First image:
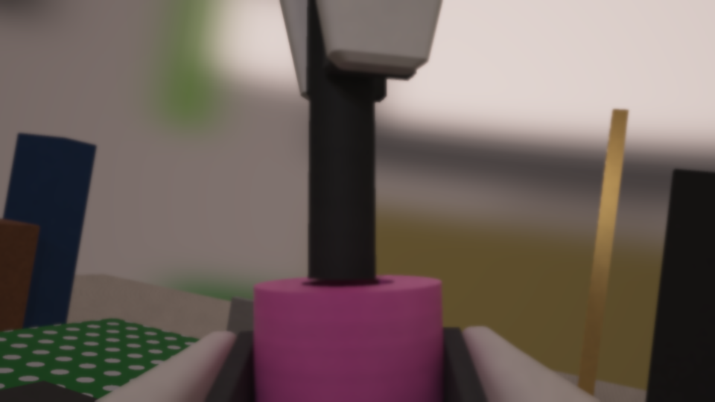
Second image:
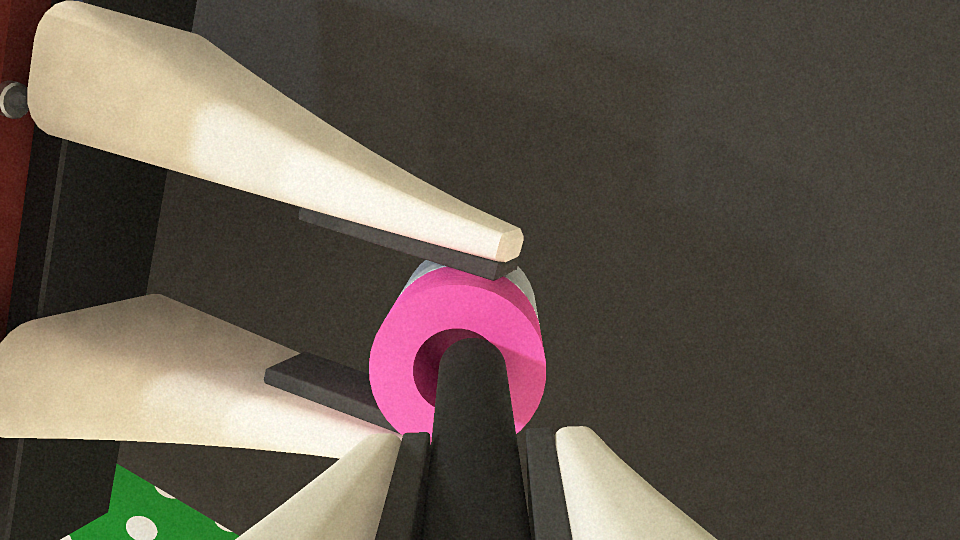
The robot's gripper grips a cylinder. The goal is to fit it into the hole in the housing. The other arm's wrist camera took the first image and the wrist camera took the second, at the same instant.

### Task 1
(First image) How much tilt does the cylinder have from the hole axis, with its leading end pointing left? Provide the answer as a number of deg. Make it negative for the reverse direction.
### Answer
1
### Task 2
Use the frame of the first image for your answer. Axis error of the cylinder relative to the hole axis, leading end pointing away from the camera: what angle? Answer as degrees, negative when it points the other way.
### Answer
-3
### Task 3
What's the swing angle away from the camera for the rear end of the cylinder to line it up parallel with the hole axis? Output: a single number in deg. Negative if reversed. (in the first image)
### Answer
-3
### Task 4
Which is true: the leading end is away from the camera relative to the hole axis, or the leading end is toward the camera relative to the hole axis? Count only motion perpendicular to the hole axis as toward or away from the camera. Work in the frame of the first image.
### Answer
Away
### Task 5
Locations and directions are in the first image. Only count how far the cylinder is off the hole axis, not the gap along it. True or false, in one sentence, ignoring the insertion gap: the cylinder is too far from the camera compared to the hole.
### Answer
True, it is too far from the camera.
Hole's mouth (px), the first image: (348, 282)
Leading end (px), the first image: (341, 278)
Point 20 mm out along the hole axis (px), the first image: (344, 115)
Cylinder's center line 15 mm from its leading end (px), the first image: (342, 157)
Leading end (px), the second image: (472, 369)
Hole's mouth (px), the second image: (457, 371)
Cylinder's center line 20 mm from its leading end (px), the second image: (474, 441)
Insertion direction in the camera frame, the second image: [0.02, -0.19, 0.98]
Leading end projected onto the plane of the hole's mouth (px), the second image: (472, 369)
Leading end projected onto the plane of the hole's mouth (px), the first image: (341, 281)
